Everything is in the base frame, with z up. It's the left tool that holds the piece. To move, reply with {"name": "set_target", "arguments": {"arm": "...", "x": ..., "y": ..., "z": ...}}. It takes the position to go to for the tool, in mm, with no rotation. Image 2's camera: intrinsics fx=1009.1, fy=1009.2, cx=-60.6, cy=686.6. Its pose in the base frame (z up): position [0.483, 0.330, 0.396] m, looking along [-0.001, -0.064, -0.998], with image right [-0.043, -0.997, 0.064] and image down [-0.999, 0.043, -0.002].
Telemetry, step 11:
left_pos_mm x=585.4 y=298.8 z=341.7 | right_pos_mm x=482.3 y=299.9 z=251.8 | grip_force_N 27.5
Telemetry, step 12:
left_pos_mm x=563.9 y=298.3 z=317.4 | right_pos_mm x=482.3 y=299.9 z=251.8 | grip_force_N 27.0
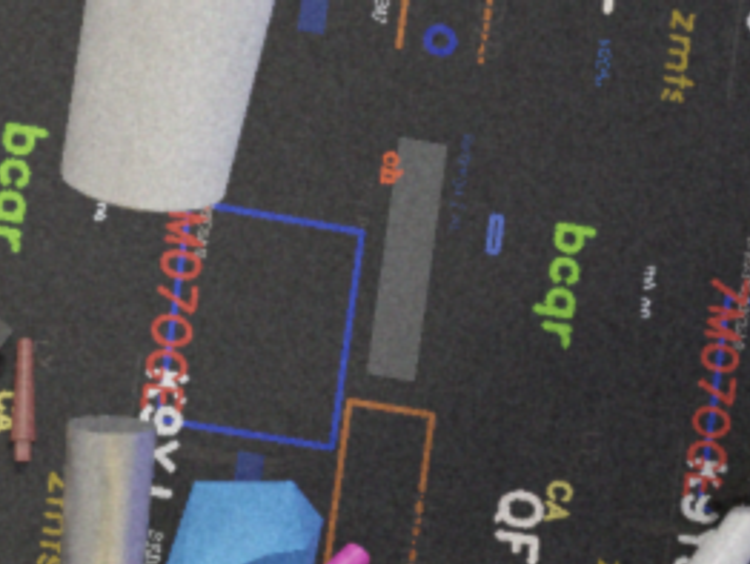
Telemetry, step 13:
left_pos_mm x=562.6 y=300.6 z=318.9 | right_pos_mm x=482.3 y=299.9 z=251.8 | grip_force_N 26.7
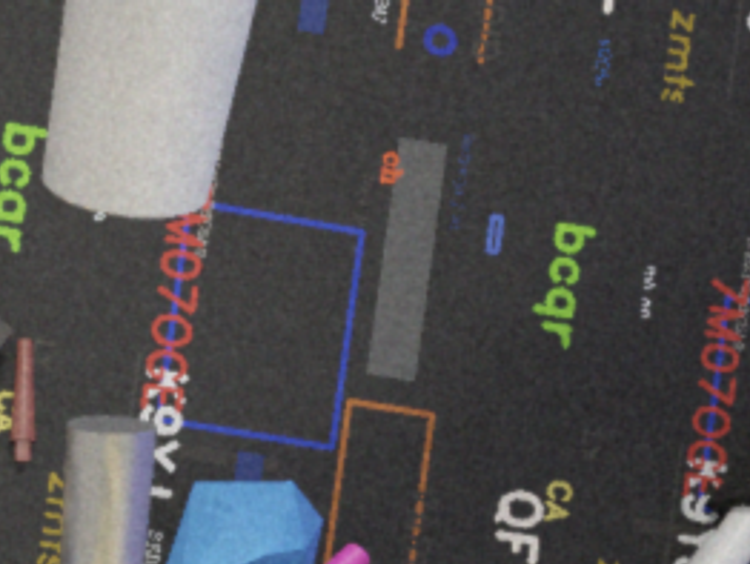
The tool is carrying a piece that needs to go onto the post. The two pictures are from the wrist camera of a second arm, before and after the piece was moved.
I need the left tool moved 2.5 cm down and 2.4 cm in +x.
{"name": "set_target", "arguments": {"arm": "left", "x": 586.6, "y": 300.6, "z": 293.9}}
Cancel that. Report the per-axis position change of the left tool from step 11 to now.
x=-22.8 y=1.8 z=-22.8
